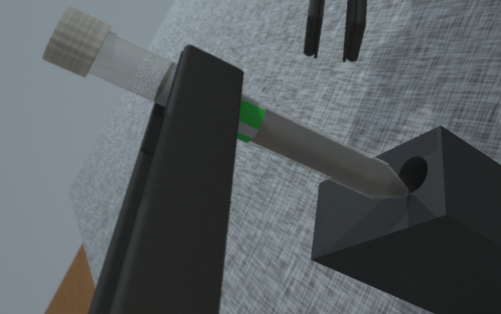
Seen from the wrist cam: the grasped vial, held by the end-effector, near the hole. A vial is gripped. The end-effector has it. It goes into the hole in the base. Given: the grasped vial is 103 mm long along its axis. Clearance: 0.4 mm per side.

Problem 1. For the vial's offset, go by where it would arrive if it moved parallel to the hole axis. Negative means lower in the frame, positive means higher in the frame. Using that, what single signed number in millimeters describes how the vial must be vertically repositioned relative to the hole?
+6 mm

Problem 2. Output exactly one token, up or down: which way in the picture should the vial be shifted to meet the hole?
up

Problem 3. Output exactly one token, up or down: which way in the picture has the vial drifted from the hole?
down

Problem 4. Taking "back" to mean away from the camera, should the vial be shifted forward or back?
back

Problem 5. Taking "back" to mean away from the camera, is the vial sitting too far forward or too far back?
too far forward

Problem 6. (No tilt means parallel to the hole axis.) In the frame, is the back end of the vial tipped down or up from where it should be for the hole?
down

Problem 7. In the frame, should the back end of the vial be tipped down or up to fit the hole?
up

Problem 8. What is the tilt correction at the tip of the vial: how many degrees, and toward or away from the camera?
5° away from the camera

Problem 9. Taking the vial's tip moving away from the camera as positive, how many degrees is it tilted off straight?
-5°

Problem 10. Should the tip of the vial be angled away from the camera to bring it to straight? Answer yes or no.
yes
